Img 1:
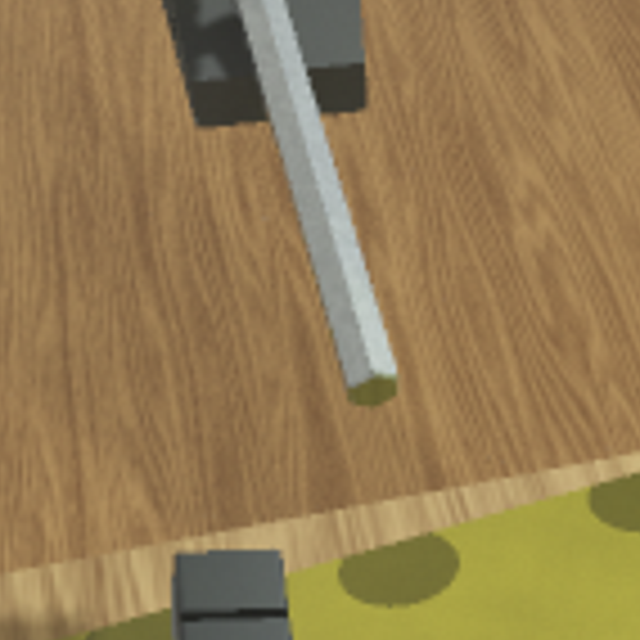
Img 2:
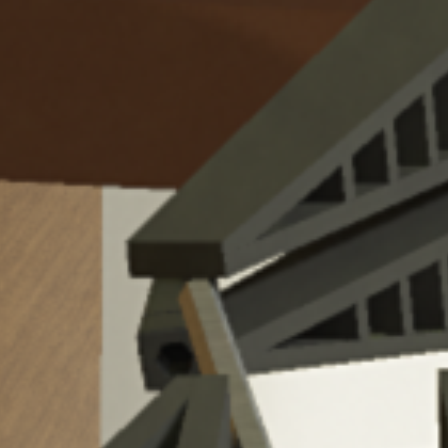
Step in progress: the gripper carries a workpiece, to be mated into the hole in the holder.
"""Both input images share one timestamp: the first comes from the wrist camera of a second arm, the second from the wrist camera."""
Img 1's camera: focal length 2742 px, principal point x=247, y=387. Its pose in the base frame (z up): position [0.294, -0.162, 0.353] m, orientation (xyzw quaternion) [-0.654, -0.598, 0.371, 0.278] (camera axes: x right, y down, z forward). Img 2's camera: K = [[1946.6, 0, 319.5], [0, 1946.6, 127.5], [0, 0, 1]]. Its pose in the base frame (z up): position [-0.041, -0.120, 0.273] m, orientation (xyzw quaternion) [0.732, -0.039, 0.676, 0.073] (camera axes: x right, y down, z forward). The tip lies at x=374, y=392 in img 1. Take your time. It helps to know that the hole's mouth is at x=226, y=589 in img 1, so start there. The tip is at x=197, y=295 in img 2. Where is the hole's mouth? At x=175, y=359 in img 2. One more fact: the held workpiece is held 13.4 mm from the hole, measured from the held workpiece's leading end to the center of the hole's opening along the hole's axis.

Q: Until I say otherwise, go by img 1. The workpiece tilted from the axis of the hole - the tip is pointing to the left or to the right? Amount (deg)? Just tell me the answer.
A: 6° right
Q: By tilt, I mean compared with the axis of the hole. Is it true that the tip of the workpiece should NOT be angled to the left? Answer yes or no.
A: no
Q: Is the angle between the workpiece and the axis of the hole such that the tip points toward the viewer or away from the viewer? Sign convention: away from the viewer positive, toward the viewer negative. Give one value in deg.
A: 11
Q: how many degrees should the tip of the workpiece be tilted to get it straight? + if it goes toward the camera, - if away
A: +11°
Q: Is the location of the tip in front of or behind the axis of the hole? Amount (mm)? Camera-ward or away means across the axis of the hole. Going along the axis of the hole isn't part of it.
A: 3.3 mm in front
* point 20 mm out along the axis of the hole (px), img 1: x=206, y=389
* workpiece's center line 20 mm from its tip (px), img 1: x=312, y=181
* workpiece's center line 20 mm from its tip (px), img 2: x=226, y=381
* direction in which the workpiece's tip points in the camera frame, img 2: [-0.19, -0.31, 0.93]
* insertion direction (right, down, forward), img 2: [0.00, -0.21, 0.98]
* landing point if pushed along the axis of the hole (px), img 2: x=204, y=257
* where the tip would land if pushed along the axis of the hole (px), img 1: x=397, y=527
